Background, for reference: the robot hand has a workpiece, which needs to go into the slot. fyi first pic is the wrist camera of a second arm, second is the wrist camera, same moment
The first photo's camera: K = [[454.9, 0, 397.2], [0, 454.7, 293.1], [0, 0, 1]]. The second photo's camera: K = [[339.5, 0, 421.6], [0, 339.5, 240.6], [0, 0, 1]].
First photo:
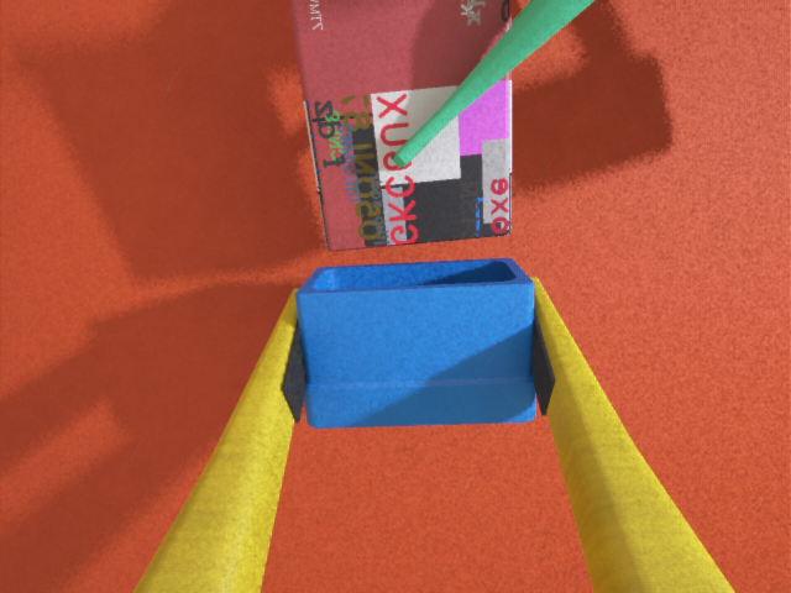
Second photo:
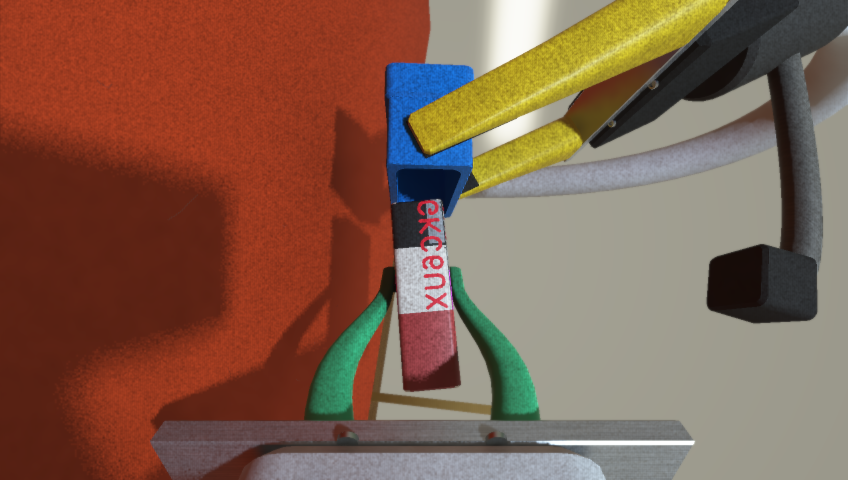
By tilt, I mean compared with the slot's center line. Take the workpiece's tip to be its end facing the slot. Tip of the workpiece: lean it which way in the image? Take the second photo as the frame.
Right
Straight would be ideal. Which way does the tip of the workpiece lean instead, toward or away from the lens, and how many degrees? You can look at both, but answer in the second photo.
Toward the lens, 1.9°
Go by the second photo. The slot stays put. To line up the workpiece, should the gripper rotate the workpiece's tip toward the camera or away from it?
Rotate the tip 1.9° away from the camera.
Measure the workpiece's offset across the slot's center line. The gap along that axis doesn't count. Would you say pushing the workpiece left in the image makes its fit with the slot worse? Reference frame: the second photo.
Yes
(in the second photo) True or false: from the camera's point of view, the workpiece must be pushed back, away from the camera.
True
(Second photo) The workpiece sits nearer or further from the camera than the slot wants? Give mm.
Nearer, 2.0 mm.
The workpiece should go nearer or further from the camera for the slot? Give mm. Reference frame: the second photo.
Further, 2.0 mm.
